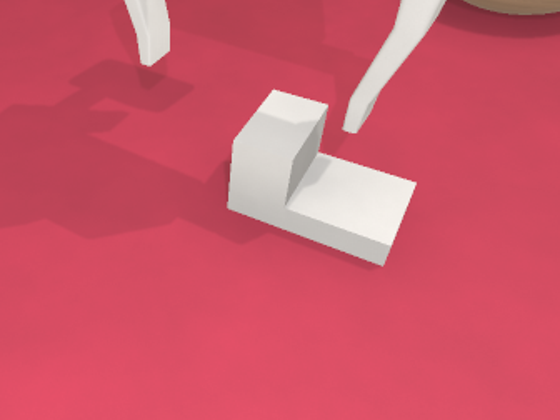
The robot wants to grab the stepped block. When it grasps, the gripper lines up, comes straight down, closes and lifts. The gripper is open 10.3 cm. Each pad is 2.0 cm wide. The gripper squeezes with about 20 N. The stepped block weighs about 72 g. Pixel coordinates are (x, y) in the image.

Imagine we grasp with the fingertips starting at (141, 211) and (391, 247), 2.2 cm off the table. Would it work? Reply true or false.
false
